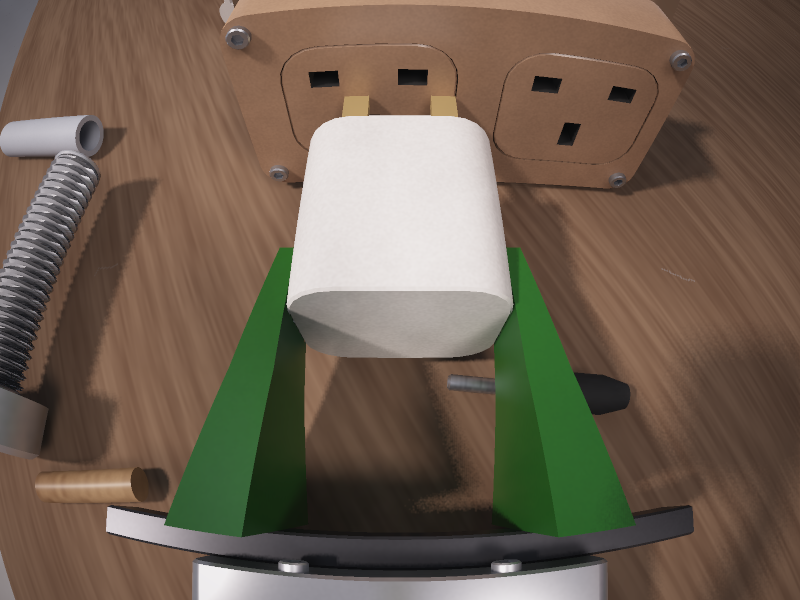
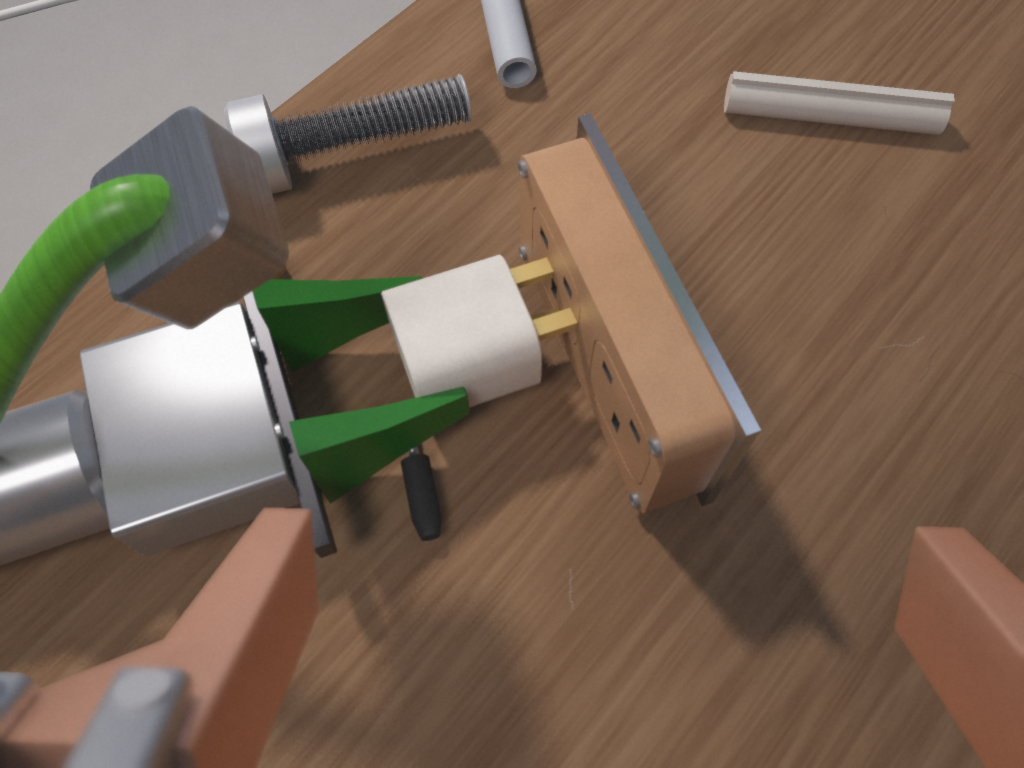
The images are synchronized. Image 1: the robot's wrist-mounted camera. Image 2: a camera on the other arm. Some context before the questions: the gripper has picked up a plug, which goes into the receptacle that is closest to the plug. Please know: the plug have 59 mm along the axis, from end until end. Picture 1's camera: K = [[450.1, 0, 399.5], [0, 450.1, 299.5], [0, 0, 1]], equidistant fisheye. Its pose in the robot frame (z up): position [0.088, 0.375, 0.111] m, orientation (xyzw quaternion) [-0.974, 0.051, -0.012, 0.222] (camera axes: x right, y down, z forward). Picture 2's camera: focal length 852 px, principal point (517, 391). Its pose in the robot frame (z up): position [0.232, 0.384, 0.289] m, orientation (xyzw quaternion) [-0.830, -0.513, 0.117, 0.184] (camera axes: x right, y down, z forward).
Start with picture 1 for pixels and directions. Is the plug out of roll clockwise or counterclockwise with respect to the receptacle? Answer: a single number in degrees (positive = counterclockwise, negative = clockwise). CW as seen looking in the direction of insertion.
0.0
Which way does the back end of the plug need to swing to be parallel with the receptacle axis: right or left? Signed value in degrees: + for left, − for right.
0.0
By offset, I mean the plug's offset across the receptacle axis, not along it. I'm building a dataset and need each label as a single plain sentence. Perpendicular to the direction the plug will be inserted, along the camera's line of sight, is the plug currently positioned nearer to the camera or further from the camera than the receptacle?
It is positioned further from the camera.
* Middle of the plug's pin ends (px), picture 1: (400, 126)
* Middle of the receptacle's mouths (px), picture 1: (369, 106)
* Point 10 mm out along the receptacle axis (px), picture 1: (368, 131)
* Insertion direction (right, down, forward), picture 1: [0.00, -0.90, 0.43]
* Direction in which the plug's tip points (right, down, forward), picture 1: [0.00, -0.90, 0.43]
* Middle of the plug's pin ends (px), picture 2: (561, 306)
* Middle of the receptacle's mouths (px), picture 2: (554, 277)
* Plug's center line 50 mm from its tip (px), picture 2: (428, 349)
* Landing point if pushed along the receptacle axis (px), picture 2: (562, 306)
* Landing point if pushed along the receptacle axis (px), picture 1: (400, 126)
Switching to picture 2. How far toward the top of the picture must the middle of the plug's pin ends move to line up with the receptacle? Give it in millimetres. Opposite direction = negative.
10.5
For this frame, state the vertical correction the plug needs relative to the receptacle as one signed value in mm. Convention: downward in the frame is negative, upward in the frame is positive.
+10.5 mm
